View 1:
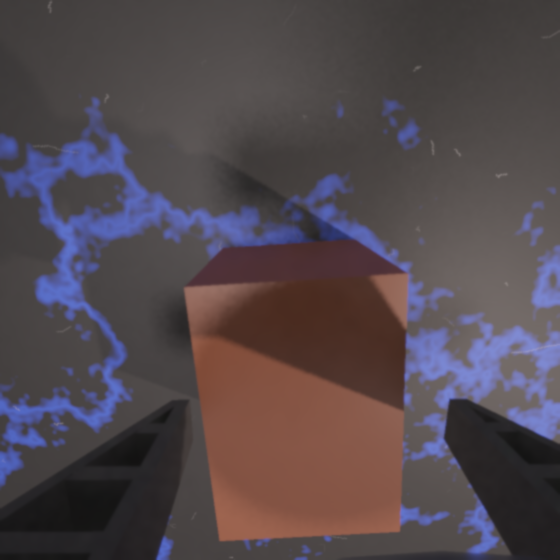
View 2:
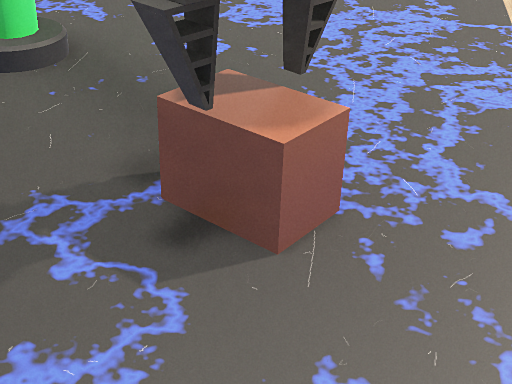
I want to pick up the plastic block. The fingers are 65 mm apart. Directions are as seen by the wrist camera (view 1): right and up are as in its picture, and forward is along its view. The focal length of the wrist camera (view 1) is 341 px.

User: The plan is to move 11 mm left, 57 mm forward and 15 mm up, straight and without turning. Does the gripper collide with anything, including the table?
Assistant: Yes.

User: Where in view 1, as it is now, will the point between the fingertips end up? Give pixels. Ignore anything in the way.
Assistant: [276, 329]

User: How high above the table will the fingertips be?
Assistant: 7 mm

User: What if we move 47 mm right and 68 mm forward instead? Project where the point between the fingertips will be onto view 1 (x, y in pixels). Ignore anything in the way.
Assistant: [405, 358]

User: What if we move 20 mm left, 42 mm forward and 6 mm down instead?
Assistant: [254, 390]

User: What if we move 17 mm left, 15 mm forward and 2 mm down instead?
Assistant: [256, 403]

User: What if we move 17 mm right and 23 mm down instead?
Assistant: [385, 510]
